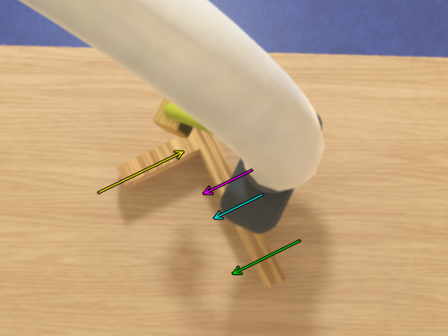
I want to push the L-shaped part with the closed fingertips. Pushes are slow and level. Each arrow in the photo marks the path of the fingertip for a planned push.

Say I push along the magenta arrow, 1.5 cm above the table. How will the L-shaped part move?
It slides along with almost no turn.
